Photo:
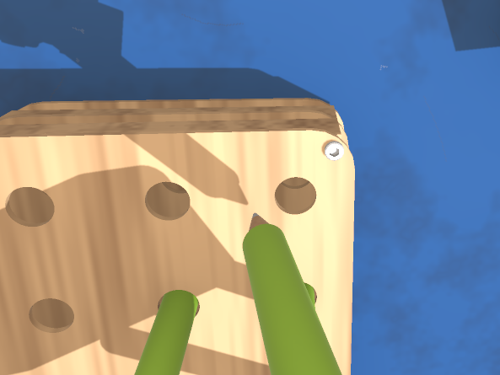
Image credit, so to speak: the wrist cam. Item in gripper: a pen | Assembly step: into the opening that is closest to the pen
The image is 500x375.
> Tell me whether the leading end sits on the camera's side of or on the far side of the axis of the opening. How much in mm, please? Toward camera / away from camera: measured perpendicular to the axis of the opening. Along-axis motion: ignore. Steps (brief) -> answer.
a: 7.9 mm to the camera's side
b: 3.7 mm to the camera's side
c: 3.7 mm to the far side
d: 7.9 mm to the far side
Leading end at (254, 214), opening at (295, 196)
Gap along the axis ≈ 3.8 mm
Pushed straight in, it lands at (256, 207)
Its miss has a component of 12.6 px away from the camera
Scale that way ≈ 3.45 px/mm
Offset = 12.6 / 3.45 = 3.7 mm
Answer: c
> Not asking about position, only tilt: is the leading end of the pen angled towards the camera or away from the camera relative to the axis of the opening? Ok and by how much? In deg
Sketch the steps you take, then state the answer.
Leading end at (254, 214)
50 mm back along its center line: (294, 338)
If it were straight, that would be at (232, 371)
The difference has a component of 26.3 px towards the camera
At about 5.07 px/mm, that's 26.3 / 5.07 = 5.2 mm
Its rear end leans asin(5.2 / 50) = 6° that way, so its leading end points away from the camera
Answer: Away, 6 degrees
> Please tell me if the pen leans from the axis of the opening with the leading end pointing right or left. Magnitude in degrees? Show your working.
Leading end at (254, 214)
50 mm back along its center line: (294, 338)
If it were straight, that would be at (232, 371)
The difference has a component of 59.6 px right
At about 6.37 px/mm, that's 59.6 / 6.37 = 9.4 mm
Its rear end leans asin(9.4 / 50) = 11° that way, so its leading end points left
Answer: Left, 11 degrees
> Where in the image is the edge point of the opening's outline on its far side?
(294, 214)
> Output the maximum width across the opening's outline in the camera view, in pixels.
42 px
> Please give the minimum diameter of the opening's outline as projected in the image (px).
37 px
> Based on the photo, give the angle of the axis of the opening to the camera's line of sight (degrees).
27 degrees
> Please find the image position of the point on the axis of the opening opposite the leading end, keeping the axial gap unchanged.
(295, 203)
